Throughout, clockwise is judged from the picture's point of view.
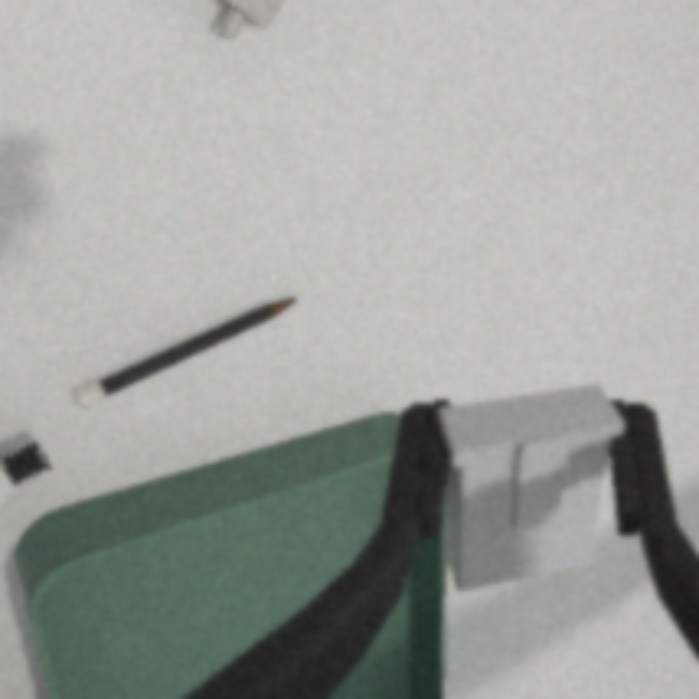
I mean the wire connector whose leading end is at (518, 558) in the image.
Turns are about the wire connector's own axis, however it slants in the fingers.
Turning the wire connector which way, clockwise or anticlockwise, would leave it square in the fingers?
Clockwise
